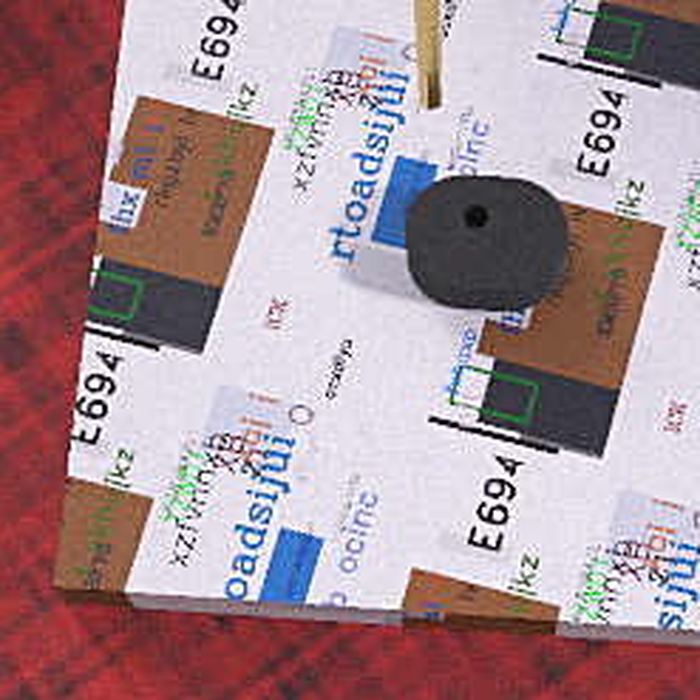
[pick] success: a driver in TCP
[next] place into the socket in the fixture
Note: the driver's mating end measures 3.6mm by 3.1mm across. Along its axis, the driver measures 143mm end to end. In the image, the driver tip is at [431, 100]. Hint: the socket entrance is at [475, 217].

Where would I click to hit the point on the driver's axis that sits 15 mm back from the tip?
[428, 41]
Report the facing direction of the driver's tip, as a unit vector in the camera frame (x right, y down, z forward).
[0.01, 0.22, 0.98]
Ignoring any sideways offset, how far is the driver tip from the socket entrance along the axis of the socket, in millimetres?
23.7 mm
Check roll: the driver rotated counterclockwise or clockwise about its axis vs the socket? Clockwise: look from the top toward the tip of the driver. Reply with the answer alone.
counterclockwise
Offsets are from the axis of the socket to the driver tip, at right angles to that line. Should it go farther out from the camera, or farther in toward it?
Farther in toward the camera, 6.2 mm.
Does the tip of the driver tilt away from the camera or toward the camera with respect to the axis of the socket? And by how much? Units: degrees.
0°
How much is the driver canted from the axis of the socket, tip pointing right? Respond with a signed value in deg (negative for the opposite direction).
0
